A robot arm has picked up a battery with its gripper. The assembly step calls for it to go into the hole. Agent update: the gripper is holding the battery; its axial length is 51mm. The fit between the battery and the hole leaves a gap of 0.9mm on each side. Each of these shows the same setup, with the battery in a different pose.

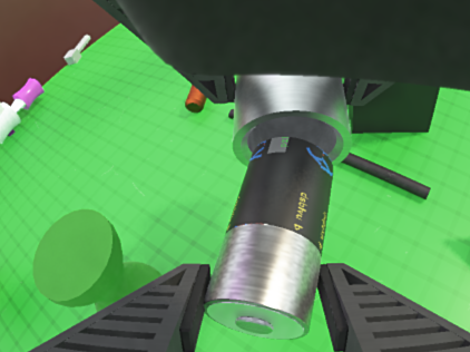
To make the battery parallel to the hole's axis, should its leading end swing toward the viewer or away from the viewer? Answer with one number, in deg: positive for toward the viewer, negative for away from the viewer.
13
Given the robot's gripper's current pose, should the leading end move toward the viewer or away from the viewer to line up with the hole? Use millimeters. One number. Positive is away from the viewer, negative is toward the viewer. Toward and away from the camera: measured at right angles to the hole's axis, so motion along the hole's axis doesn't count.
-3.1
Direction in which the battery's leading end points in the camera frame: [0.21, -0.81, 0.55]

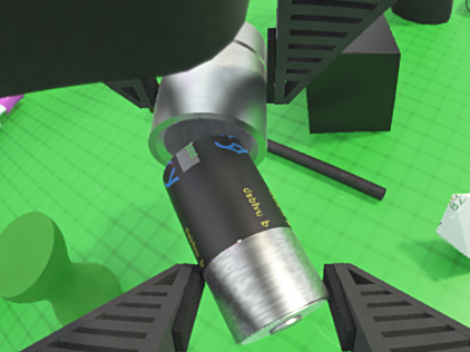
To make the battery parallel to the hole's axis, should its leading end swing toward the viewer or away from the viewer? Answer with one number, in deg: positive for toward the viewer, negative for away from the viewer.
7
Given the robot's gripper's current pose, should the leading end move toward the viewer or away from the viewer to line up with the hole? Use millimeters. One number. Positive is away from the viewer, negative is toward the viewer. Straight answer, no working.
2.5
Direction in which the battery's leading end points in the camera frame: [-0.45, -0.82, 0.36]

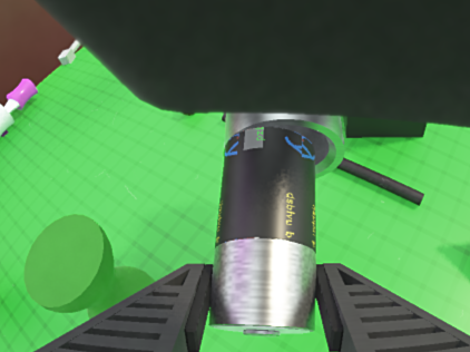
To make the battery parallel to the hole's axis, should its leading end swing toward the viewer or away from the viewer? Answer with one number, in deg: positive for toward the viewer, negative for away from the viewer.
-1
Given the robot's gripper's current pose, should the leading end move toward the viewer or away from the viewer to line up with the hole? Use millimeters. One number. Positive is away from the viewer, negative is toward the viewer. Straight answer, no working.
5.0
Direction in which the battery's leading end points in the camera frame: [0.04, -0.93, 0.36]
